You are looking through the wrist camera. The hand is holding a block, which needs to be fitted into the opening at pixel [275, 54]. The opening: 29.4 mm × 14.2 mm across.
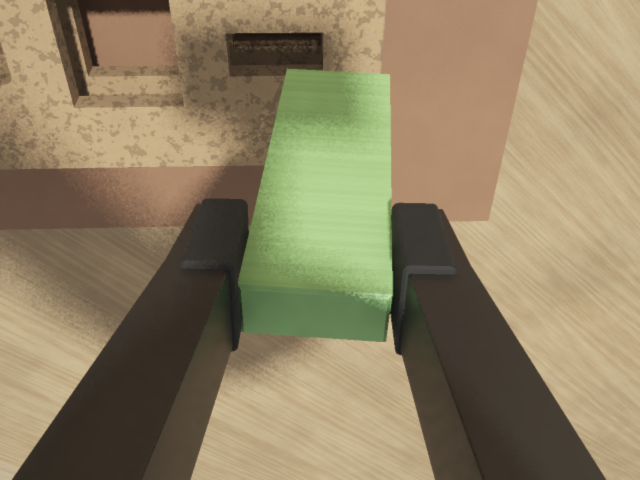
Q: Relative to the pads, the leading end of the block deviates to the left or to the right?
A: Right
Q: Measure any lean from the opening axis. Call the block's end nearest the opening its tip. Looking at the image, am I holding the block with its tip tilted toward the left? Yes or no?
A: No
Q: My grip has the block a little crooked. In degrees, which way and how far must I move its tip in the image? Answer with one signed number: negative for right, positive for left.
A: 6°
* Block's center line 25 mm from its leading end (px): (332, 140)
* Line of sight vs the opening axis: 26 degrees
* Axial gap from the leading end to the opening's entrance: 22.7 mm
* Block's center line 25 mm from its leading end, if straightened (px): (342, 140)
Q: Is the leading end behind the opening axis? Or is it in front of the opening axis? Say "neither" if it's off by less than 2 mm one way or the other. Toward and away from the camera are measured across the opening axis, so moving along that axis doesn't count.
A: neither
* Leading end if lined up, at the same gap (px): (274, 91)
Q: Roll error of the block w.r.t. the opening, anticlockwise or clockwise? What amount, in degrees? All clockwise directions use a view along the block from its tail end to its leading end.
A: Clockwise, 1 degree
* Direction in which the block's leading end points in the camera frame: [0.07, -0.66, 0.75]
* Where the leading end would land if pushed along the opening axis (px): (333, 55)
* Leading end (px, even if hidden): (337, 91)
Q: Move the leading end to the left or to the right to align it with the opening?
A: Left
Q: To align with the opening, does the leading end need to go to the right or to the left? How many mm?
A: Left, 17.8 mm
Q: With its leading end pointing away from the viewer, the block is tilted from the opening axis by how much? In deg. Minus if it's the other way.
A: 0
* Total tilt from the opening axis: 6 degrees
